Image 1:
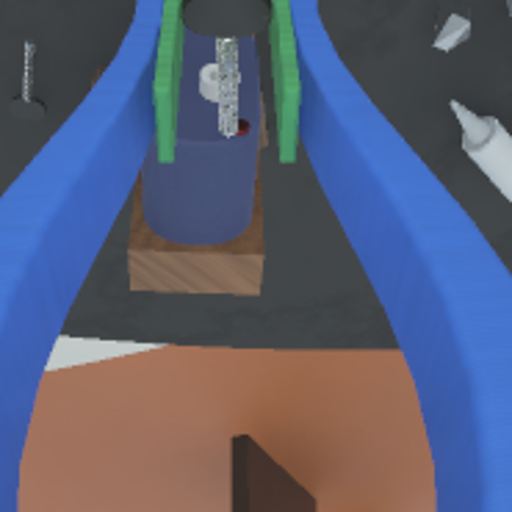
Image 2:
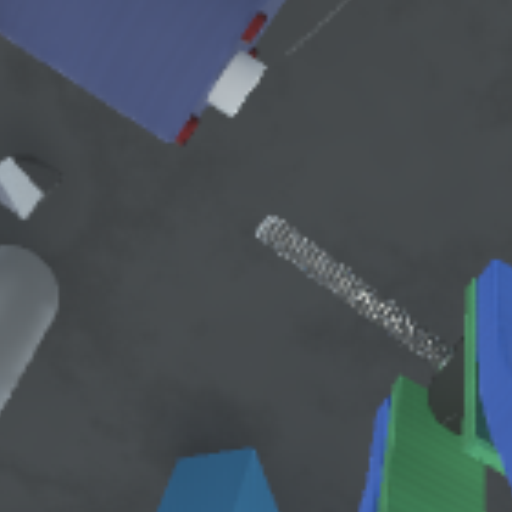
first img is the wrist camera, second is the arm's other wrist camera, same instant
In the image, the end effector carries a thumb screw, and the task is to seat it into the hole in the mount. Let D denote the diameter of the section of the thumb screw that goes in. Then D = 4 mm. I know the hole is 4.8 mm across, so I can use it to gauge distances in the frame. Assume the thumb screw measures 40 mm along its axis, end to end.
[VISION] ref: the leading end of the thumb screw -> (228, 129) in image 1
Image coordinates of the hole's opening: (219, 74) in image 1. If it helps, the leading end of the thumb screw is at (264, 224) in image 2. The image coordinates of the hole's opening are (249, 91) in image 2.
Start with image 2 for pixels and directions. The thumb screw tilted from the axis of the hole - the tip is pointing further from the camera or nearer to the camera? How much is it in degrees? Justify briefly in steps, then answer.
If it were straight, the thumb screw would be seen about 93° from end-on
It's seen about 79° from end-on
Its rear end leans 93 - 79 = 14° nearer to the camera, so its tip points further from the camera
Answer: Further, 14°
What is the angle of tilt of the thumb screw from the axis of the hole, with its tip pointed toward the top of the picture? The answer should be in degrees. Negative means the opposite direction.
3
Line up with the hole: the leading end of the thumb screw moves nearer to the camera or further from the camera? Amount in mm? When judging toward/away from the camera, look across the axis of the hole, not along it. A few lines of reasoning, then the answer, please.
Image 2: tip at (264, 224), hole at (249, 91)
Image 1: tip at (228, 129), hole at (219, 74)
Let g be the gap along the axis, d the offset away from image 2's camera, and s the offset downward in image 2
s ≈ 14.6 mm
In image 2 it looks 11.3 mm out along the axis: 1.0 g + 0.02 d = 11.3
In image 1 it looks -11.0 mm out along the axis: 0.8 g + 0.56 d - 0.22 s = -11.0
Solving: g = 11.9 mm, d = -30.9 mm
Answer: Further, 30.9 mm
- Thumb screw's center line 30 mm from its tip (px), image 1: (227, 30)
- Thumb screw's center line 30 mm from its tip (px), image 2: (450, 362)
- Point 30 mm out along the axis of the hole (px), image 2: (403, 195)
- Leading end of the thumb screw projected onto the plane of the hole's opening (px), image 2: (187, 174)
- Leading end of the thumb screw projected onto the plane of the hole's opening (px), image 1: (226, 171)
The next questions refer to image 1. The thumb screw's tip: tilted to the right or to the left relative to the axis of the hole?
Right
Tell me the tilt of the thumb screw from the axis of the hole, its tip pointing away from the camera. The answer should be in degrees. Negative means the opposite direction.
14
